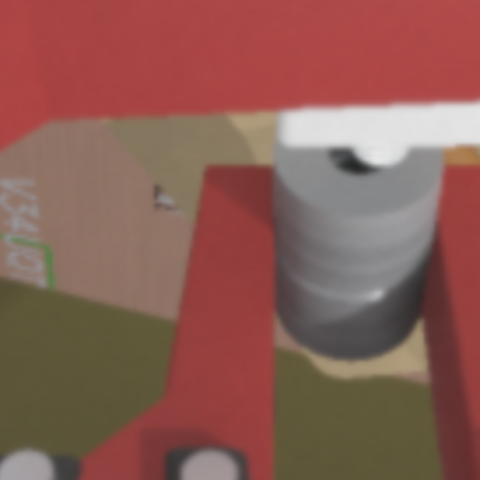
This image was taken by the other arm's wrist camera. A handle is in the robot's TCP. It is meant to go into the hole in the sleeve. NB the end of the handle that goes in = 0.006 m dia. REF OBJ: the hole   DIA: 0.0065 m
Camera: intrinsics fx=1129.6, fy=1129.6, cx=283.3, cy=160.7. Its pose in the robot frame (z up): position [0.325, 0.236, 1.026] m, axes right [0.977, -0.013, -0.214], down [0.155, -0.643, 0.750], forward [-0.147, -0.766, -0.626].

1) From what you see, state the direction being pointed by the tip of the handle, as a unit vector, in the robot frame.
[0.01, -1.00, 0.01]

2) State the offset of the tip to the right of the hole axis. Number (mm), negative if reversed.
+2.1

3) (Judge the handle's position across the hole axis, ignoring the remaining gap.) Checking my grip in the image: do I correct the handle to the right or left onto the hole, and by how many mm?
Left, 2.1 mm
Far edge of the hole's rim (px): [360, 129]
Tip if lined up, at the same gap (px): [358, 144]

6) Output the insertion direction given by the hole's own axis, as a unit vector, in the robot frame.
[0.00, -1.00, 0.06]
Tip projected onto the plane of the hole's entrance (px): [379, 151]
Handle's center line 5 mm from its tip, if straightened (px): [383, 108]

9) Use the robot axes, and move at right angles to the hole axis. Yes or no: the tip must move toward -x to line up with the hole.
Yes

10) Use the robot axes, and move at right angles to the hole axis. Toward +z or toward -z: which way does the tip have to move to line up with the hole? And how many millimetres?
+z, 0.5 mm
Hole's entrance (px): [358, 152]
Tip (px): [380, 144]
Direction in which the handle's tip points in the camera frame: [0.02, 0.65, 0.76]

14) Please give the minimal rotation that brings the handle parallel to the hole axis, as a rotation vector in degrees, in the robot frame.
[-3, 0, 0]
